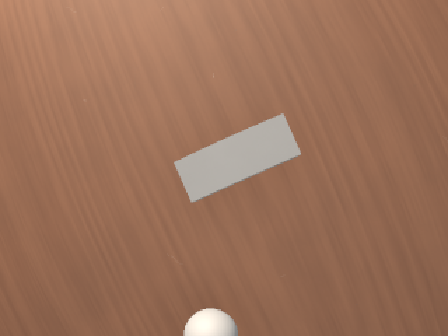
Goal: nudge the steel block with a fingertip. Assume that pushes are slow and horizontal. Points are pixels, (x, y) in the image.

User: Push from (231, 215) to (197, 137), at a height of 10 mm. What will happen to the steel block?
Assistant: It slides, and turns clockwise by about 55° (seen from above).
